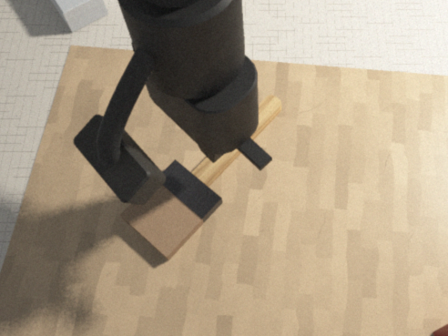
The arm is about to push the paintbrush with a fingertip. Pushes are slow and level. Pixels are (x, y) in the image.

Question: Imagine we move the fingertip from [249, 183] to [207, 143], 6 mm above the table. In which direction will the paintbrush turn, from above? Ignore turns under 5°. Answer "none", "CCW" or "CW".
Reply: CCW
